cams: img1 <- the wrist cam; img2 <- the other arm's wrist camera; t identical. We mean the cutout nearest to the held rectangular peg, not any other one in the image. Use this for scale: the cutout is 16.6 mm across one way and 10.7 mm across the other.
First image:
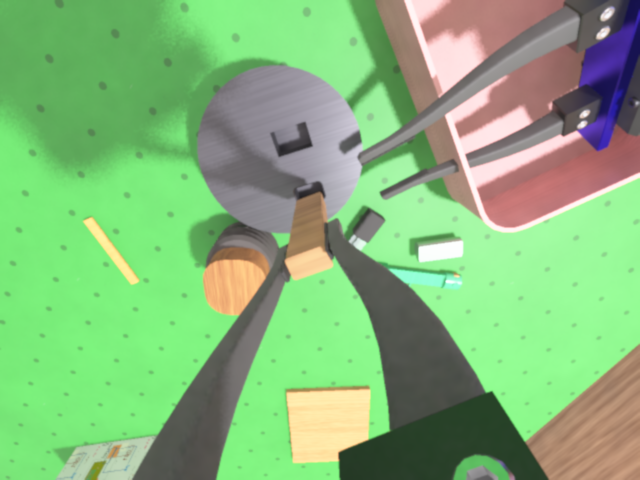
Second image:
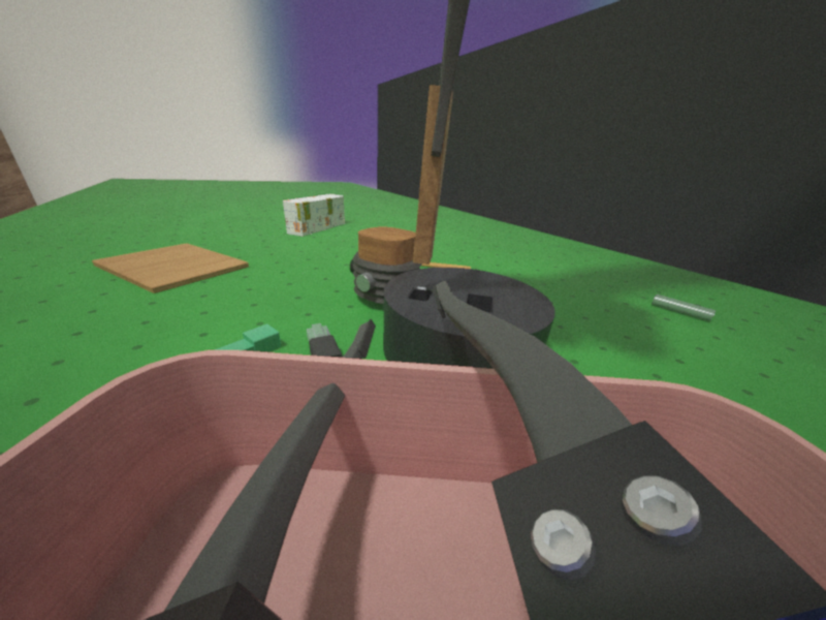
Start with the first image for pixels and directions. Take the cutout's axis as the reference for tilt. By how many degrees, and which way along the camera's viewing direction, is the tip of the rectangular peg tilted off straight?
2° away from the camera

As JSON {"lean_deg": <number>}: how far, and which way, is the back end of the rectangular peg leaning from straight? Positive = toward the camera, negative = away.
{"lean_deg": 2}

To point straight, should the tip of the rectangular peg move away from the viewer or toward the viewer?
toward

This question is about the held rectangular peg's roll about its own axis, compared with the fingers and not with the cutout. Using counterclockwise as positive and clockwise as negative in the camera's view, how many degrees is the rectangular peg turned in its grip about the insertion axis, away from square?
-8°

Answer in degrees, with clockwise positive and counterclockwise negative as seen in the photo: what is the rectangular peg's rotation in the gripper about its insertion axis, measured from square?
+8°

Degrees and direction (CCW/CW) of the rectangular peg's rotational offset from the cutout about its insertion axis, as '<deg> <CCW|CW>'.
4 CCW

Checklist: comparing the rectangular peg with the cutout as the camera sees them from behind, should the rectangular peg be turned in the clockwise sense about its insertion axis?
Yes

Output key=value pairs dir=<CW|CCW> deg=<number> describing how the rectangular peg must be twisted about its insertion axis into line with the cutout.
dir=CW deg=4
